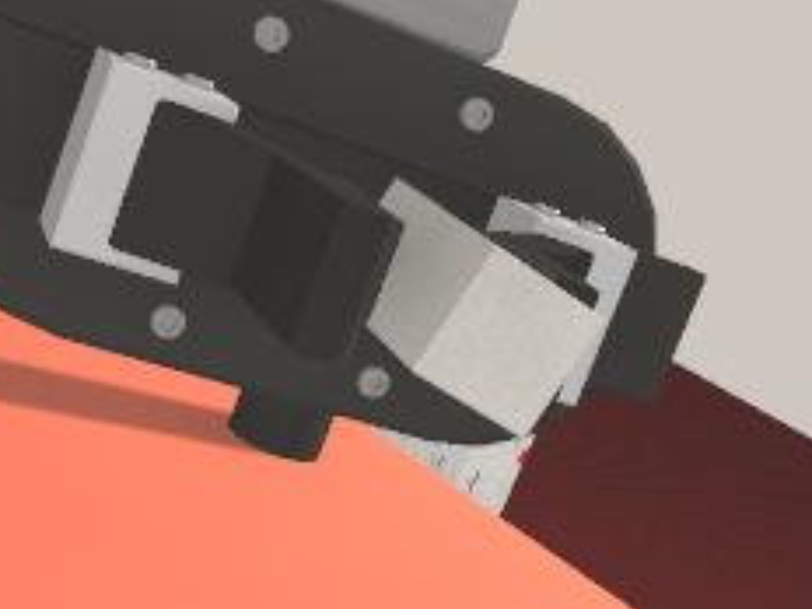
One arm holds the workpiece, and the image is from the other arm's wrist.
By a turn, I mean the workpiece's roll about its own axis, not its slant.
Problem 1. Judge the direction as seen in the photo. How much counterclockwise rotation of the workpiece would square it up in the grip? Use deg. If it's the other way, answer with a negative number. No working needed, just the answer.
14

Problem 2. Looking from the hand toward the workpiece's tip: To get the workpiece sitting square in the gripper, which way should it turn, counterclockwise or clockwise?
clockwise

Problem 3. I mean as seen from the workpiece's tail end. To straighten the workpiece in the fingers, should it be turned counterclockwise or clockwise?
clockwise
